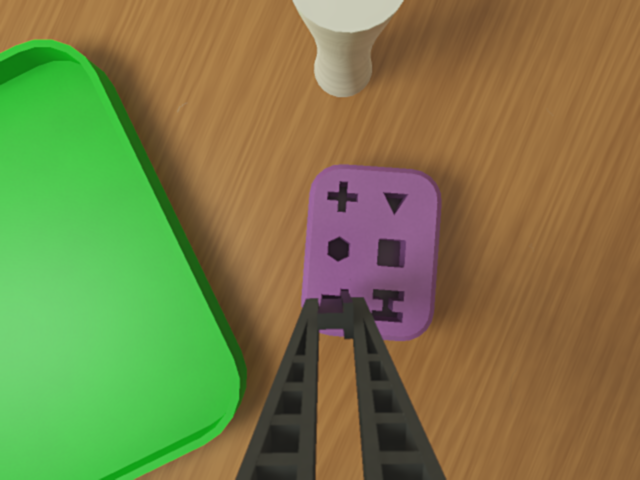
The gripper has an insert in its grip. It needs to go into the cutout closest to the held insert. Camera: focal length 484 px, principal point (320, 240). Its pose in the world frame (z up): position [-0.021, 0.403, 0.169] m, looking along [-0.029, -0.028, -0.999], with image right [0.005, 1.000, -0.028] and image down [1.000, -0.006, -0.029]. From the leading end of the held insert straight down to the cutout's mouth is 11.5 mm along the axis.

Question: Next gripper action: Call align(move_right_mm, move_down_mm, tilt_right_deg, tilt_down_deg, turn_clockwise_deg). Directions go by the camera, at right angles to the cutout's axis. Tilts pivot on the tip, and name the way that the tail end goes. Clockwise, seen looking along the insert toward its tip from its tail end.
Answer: align(0.0, 0.1, 0, 0, 6)
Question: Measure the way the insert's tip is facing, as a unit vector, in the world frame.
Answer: [0.00, 0.00, -1.00]
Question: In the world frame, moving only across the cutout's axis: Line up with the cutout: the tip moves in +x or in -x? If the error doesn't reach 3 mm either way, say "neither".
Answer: neither
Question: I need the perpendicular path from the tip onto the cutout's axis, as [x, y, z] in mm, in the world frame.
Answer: [0.1, 0.0, 0.0]
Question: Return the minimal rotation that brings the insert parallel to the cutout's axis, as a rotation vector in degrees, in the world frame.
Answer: [0, 0, 0]
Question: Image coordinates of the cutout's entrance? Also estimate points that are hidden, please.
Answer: (334, 301)
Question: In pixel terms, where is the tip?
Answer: (335, 305)
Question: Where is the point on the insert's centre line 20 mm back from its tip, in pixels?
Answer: (335, 313)
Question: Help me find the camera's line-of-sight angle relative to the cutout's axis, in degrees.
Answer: 6
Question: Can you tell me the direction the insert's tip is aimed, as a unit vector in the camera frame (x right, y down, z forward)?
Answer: [0.03, 0.03, 1.00]
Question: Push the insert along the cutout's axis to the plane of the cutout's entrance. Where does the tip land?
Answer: (334, 301)
